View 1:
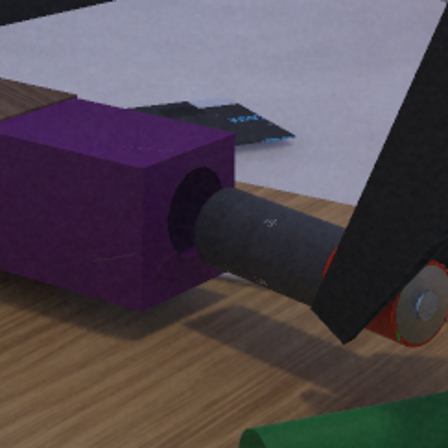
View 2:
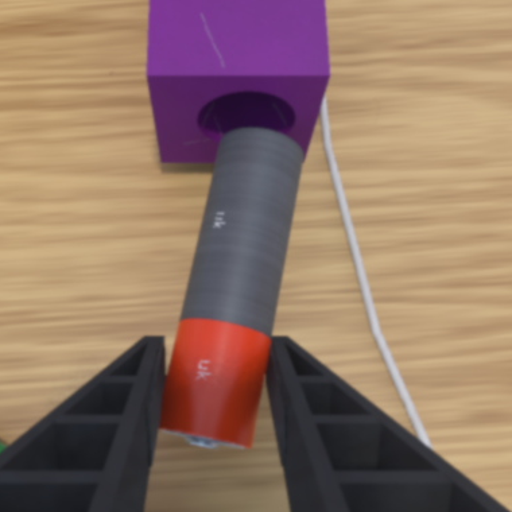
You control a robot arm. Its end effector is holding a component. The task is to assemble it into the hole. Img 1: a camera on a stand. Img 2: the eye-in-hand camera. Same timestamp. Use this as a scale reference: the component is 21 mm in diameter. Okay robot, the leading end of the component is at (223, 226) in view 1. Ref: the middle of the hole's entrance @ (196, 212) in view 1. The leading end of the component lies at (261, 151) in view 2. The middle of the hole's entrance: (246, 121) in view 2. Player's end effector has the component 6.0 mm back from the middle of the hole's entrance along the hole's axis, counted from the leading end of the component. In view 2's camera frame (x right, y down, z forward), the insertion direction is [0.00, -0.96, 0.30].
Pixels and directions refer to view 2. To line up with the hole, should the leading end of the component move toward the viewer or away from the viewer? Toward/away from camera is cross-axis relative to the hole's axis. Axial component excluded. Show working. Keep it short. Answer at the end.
View 2: tip at (261, 151), hole at (246, 121)
View 1: tip at (223, 226), hole at (196, 212)
Let g be the gap along the axis, d the offset away from view 2's camera, and s the offset to the right in view 2
s ≈ 3.6 mm
In view 2 it looks 7.2 mm out along the axis: 0.84 g + 0.54 d - 0.01 s = 7.2
In view 1 it looks 1.8 mm across the axis (down is positive): 0.89 d - 0.46 s = 1.8
Solving: g = 6.1 mm, d = 3.9 mm
Answer: toward
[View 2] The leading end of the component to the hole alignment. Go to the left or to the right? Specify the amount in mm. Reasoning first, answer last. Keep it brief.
Tip at (261, 151), hole at (246, 121)
Gap along the axis ≈ 6.0 mm
Pushed straight in, it lands at (260, 129)
Its miss has a component of 14.6 px to the right
Scale that way ≈ 4.09 px/mm
Offset = 14.6 / 4.09 = 3.6 mm
Answer: 3.6 mm left
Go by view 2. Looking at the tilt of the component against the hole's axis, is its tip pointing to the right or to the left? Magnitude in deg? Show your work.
Tip at (261, 151)
50 mm back along its center line: (221, 348)
If it were straight, that would be at (267, 352)
The difference has a component of 45.5 px to the left
At about 4.54 px/mm, that's 45.5 / 4.54 = 10.0 mm
Its rear end leans asin(10.0 / 50) = 12° that way, so its tip points to the right
Answer: 12° right
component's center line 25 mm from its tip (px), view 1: (290, 252)
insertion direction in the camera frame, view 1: [-0.79, -0.13, 0.60]
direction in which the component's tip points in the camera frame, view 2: [0.20, -0.94, 0.28]
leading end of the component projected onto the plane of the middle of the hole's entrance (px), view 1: (204, 221)
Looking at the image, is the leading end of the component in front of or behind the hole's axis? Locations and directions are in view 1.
behind
